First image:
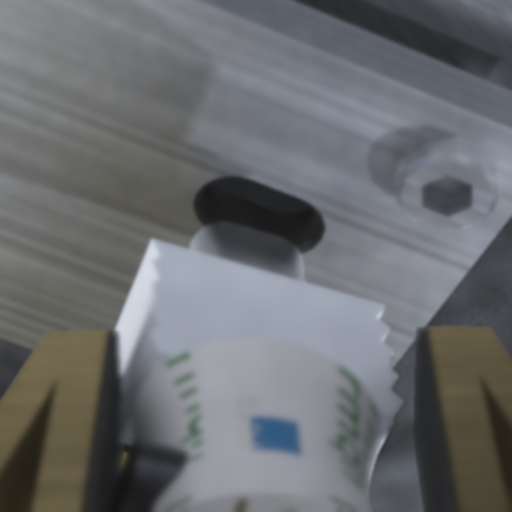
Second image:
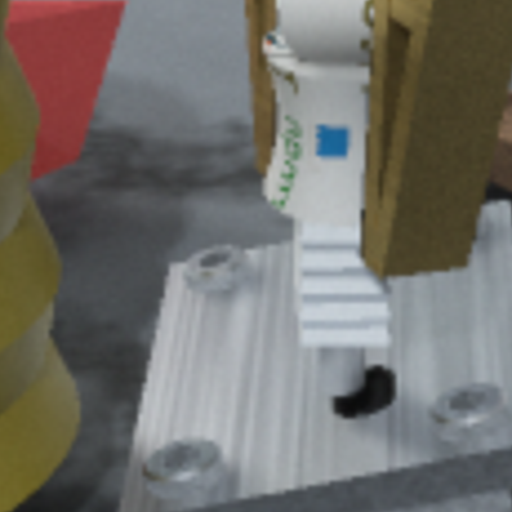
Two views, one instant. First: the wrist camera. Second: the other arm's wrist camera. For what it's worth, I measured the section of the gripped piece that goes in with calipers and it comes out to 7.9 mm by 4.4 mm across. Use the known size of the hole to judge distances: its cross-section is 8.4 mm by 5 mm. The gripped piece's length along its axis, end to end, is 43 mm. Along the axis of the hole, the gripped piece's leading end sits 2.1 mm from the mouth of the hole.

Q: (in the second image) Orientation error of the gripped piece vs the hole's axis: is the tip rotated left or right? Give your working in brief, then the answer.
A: Tip at (338, 374)
30 mm back along its center line: (342, 55)
If it were straight, that would be at (257, 58)
The difference has a component of 82.7 px right
At about 12.29 px/mm, that's 82.7 / 12.29 = 6.7 mm
Its tail end leans asin(6.7 / 30) = 13° that way, so its tip points left
So: left
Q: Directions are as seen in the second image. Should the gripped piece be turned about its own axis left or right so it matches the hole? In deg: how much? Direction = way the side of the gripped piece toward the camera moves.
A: 4° left
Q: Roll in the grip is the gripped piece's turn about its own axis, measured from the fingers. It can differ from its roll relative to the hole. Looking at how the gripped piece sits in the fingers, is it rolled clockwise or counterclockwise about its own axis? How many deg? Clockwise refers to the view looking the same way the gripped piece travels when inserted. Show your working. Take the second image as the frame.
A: Across its tip, its midline runs from (313, 375) to (364, 373)
Square in the fingers, that would run from (315, 379) to (361, 369)
So it's rolled about 21° clockwise
So: 21° clockwise
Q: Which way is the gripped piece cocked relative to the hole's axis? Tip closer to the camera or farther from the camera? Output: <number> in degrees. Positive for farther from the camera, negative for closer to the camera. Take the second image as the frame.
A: 4
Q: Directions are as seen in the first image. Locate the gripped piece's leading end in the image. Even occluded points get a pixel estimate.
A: (245, 254)
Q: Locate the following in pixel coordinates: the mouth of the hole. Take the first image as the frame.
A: (259, 216)
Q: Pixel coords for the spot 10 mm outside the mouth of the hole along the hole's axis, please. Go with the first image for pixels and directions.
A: (246, 326)
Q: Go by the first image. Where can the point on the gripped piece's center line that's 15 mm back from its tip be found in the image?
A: (254, 395)
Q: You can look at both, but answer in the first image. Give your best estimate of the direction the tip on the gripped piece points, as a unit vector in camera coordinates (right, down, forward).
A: [-0.04, -0.44, 0.90]
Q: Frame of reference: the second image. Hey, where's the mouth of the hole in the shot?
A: (363, 391)
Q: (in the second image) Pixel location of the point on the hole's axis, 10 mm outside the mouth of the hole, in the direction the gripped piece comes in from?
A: (338, 291)
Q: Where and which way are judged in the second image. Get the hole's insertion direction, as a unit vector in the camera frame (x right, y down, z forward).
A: [0.16, 0.88, 0.45]
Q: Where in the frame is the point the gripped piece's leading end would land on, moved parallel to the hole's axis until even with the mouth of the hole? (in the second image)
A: (344, 394)
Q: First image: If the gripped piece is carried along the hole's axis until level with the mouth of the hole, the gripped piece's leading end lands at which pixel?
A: (248, 232)
